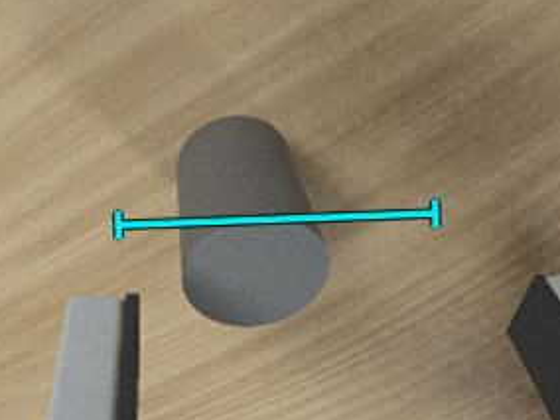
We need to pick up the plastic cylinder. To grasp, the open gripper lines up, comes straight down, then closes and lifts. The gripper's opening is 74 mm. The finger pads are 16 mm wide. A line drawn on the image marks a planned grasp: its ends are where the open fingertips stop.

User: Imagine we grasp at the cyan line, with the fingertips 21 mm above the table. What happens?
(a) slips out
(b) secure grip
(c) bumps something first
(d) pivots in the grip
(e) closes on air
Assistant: b
